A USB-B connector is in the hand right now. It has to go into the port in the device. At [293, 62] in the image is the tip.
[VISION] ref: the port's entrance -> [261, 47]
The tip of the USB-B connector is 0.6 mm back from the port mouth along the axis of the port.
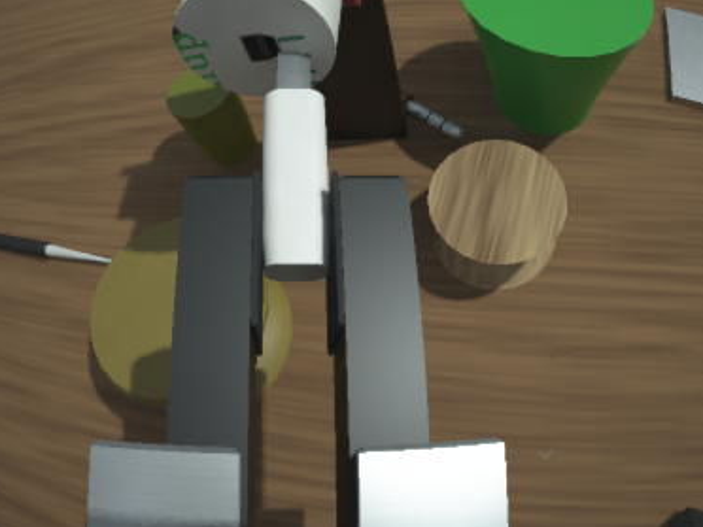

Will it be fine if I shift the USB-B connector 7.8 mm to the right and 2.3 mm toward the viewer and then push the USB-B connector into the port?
Not yet. That move goes the wrong way. Tilt the USB-B connector's back end 8° to the left, pivoting on its tip. Turn it 16° anticlockwise, as seen from its back end. Move the USB-B connector 7.8 mm to the left and 2.3 mm toward the viewer. Then push it straight in.

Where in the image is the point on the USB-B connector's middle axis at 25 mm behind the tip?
[294, 152]

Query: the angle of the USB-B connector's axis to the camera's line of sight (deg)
47°

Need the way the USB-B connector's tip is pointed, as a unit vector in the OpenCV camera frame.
[0.00, -0.90, 0.43]

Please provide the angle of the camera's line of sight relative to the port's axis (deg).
47°

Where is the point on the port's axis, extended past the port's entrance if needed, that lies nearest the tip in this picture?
[261, 49]

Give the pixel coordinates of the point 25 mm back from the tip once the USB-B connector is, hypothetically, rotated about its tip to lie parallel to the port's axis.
[277, 151]

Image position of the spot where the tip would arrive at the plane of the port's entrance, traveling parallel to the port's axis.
[293, 60]
